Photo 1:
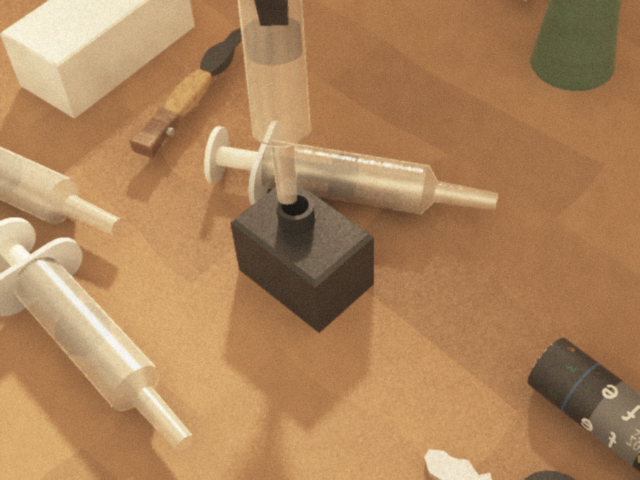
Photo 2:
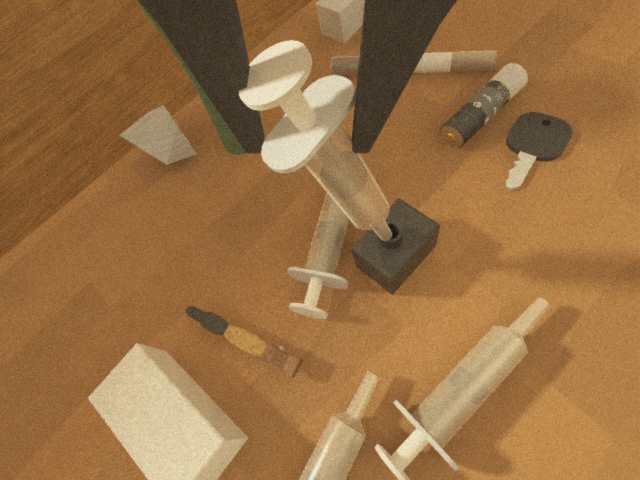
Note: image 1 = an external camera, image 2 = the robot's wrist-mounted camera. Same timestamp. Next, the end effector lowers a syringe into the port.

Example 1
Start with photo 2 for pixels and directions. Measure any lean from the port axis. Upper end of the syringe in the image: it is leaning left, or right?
left
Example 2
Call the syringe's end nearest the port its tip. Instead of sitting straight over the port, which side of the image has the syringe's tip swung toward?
Right
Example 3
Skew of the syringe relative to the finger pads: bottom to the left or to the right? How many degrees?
Right, 25°
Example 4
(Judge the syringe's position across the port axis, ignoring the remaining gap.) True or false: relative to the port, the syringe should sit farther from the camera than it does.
True
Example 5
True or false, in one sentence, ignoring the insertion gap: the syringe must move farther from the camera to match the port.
True, it must move farther from the camera.
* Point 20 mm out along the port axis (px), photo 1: (289, 149)
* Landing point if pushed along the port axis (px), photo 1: (287, 200)
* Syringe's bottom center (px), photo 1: (287, 198)
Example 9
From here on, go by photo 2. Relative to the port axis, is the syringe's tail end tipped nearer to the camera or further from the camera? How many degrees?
Nearer, 1°
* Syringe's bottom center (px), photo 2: (385, 235)
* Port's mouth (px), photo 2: (389, 231)
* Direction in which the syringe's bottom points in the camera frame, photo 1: [0.05, 0.79, 0.61]
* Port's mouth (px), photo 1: (295, 205)
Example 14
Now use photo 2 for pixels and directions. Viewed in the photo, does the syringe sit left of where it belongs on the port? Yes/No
Yes
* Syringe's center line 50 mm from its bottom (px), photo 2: (334, 161)
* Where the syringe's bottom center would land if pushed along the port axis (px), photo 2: (385, 235)
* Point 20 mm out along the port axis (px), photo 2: (388, 204)
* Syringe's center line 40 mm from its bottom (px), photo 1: (274, 52)
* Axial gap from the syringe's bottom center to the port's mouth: 1 mm
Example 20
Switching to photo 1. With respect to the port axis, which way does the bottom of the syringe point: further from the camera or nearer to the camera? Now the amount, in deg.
Nearer, 14°
